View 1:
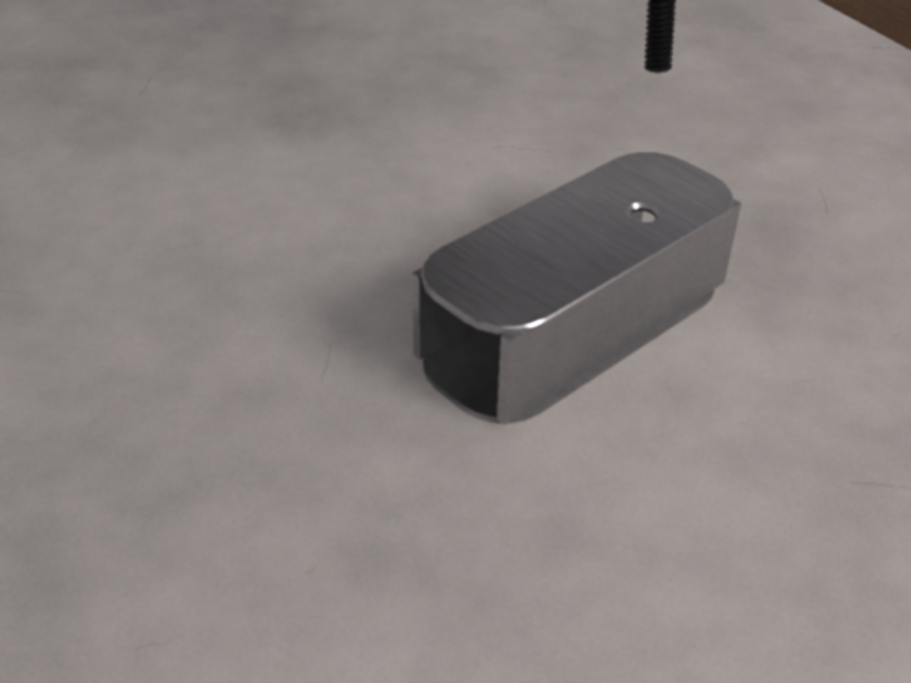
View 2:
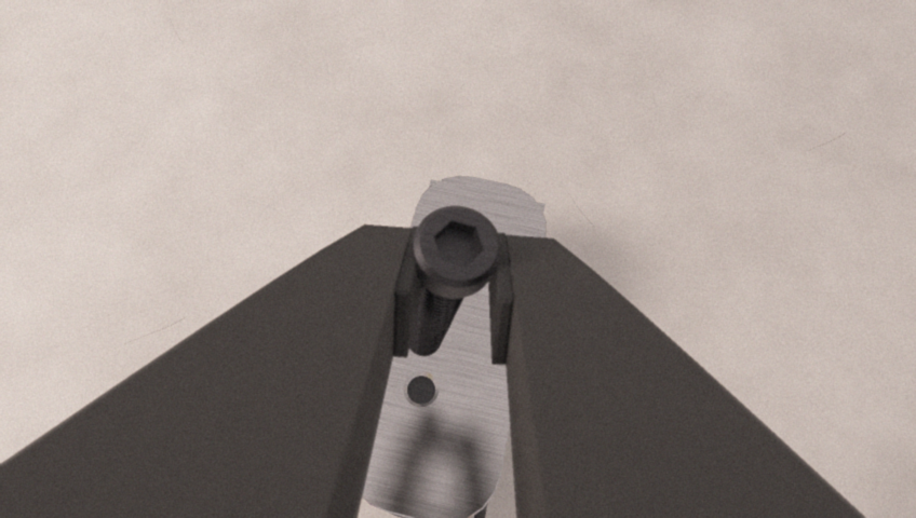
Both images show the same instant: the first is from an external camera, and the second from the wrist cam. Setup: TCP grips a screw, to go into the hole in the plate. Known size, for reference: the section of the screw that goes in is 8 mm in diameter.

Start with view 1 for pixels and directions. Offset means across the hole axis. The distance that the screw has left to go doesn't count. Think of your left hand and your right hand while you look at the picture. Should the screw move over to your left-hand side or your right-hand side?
It should move over to the right-hand side.
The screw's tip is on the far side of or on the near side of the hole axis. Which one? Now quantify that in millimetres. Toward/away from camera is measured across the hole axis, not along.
0 mm
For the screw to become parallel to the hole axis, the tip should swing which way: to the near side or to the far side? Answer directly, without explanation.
Far side
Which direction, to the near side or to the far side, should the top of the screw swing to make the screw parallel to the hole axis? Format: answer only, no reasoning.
Near side
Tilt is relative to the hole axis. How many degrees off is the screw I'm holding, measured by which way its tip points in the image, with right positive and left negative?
5°
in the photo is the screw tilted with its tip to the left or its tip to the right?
right
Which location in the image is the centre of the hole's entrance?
(642, 212)
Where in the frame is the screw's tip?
(657, 68)
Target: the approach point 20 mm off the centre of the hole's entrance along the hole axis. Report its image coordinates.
(651, 156)
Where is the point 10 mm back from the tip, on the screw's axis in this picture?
(659, 33)
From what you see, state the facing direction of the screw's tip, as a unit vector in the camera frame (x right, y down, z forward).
[0.05, 0.82, 0.57]
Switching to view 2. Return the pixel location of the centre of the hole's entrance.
(421, 388)
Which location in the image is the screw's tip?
(423, 339)
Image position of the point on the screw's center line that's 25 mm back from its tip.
(436, 306)
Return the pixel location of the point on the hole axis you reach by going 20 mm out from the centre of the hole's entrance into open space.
(419, 372)
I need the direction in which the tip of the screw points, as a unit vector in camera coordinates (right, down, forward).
[-0.14, 0.37, 0.92]
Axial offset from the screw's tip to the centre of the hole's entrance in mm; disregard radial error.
48 mm
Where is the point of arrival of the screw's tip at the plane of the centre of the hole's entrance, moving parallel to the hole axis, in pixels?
(427, 387)
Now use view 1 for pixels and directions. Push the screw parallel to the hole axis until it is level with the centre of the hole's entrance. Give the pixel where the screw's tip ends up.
(637, 211)
